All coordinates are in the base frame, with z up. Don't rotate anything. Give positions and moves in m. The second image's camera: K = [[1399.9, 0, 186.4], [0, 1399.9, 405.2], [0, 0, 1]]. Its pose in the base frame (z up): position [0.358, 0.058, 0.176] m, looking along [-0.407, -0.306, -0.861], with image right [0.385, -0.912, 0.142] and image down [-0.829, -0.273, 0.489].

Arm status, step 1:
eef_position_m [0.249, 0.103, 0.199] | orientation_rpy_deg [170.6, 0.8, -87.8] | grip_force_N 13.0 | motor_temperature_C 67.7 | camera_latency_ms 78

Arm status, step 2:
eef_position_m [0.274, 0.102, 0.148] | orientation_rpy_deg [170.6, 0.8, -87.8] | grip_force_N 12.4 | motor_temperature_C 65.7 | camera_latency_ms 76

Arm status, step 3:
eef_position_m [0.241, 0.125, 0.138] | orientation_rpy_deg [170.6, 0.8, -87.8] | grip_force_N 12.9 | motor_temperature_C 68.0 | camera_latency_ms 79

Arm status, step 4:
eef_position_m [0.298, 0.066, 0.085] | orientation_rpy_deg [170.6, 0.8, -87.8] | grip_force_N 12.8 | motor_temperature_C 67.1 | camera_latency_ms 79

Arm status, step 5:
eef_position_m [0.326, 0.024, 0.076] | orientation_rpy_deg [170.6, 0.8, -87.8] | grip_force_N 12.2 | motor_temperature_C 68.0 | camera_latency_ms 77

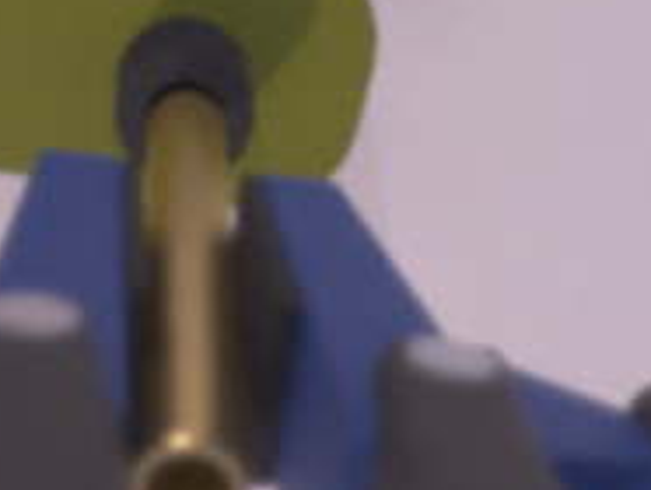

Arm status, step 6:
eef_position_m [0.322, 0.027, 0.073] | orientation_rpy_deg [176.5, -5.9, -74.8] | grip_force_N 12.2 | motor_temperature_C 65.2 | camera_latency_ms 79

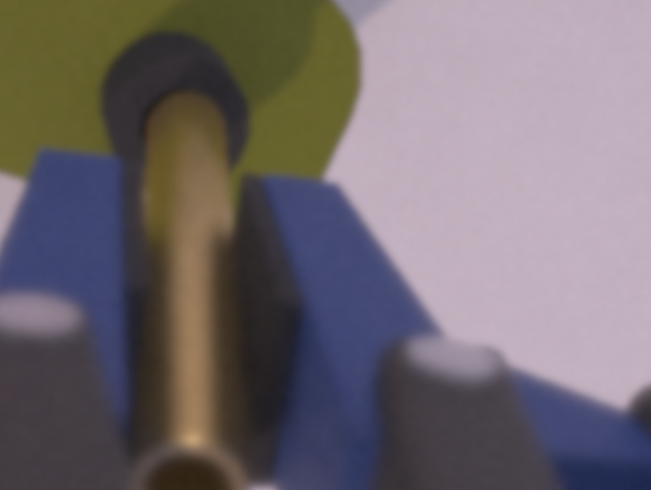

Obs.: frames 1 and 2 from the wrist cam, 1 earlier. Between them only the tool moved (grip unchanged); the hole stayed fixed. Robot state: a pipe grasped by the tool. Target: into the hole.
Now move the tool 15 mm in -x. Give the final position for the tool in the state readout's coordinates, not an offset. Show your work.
Now at [0.322, 0.027, 0.073]
Move by [-0.015, 0.000, 0.000]
x: 0.322 - 0.015 = 0.307
y: 0.027 + 0.000 = 0.027
z: 0.073 + 0.000 = 0.073
=> [0.307, 0.027, 0.073]

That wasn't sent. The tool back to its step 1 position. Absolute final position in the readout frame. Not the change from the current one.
[0.249, 0.103, 0.199]
